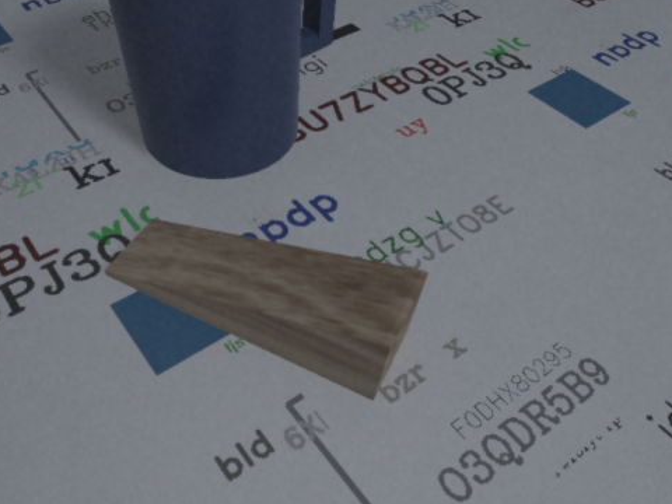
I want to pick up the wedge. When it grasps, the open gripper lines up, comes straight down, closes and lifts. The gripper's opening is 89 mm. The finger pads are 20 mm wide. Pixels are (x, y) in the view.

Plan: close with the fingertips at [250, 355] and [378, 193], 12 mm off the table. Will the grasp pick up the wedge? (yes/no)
yes
